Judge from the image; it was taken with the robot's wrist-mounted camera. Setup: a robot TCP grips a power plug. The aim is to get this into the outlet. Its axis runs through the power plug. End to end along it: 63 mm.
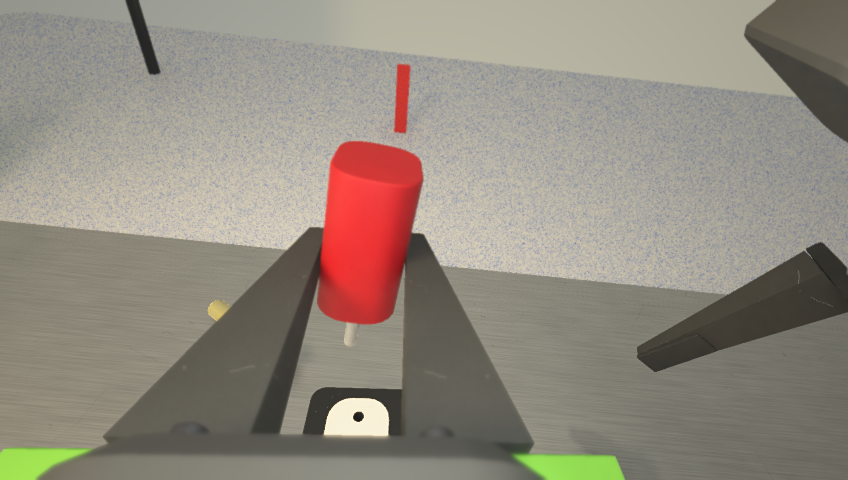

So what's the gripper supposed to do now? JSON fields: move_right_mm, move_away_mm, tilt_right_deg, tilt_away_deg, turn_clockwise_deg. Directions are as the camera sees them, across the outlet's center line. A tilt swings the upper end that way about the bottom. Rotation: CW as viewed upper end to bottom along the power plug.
{"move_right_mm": -0.1, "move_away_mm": -0.6, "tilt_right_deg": -8, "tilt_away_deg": -6, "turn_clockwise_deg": 0}

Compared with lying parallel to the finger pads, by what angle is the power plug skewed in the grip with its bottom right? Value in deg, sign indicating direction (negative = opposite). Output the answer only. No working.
-7

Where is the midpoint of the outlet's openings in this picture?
(356, 435)

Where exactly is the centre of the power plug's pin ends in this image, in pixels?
(353, 324)

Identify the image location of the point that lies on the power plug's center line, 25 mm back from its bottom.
(362, 268)

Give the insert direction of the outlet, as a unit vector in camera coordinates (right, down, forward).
[-0.09, 0.80, 0.59]

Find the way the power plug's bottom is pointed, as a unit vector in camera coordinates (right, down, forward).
[-0.21, 0.86, 0.47]

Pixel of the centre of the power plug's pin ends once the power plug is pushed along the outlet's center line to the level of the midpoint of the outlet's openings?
(356, 433)
